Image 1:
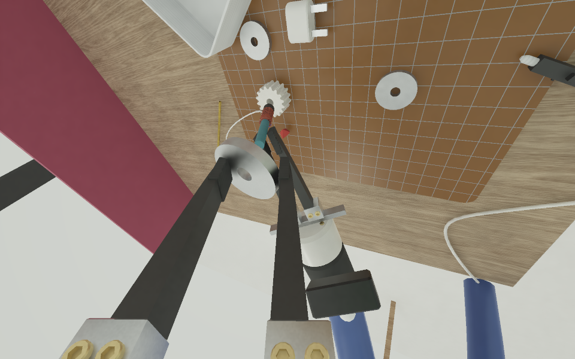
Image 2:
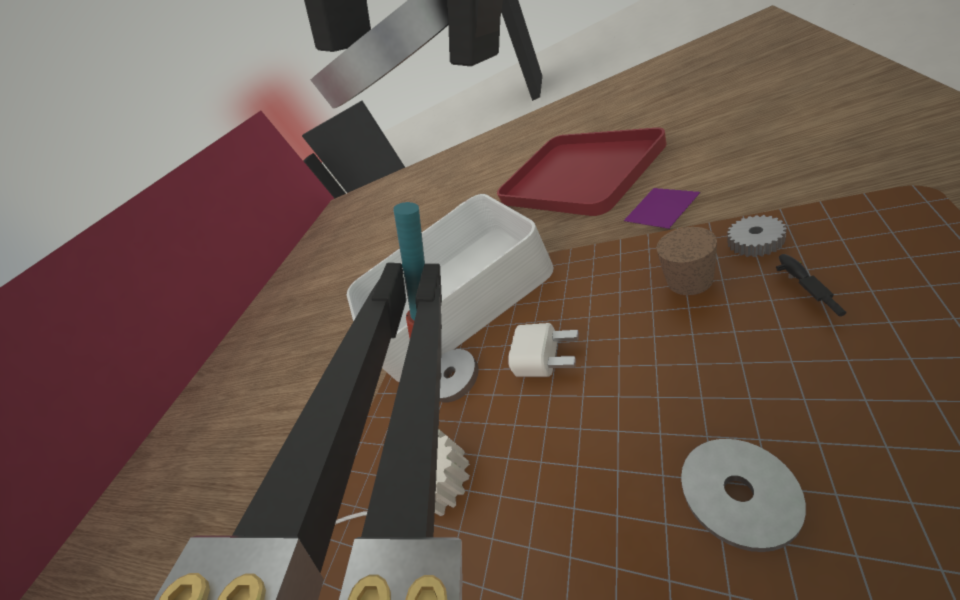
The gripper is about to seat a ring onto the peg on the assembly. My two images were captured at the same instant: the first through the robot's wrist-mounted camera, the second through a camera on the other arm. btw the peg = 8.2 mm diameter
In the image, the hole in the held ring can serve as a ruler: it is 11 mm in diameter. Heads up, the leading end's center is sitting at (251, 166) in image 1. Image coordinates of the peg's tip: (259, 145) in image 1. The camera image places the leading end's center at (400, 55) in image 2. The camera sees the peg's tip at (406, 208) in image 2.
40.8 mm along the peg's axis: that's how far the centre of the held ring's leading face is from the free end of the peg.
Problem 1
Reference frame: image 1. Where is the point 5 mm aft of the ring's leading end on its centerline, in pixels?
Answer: (246, 171)
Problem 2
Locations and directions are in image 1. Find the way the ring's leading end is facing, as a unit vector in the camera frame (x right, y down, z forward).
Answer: [0.48, -0.68, 0.56]
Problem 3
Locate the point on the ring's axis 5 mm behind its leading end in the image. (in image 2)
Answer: (387, 34)
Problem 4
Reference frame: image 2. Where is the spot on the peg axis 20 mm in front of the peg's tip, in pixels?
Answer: (397, 144)
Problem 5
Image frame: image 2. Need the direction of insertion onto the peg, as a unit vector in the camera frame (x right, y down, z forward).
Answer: [-0.02, 0.73, 0.68]
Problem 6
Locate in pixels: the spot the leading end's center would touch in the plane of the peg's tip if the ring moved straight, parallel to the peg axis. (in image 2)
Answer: (416, 200)
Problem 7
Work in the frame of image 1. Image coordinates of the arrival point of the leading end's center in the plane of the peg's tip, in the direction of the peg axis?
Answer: (259, 138)
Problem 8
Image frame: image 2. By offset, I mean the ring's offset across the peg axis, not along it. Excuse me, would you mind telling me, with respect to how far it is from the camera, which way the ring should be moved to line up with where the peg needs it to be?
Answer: Nearer the camera
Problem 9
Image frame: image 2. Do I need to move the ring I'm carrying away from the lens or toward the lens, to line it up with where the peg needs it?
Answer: I need to move it toward the lens.
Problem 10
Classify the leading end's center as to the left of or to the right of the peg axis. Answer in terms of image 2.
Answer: right
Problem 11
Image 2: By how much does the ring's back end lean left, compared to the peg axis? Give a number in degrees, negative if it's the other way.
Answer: 30
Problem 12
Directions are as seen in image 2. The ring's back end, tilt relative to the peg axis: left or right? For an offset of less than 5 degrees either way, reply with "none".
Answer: left
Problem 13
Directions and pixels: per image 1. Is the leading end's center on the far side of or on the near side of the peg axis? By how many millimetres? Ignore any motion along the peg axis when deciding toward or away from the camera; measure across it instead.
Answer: near side, 5.5 mm
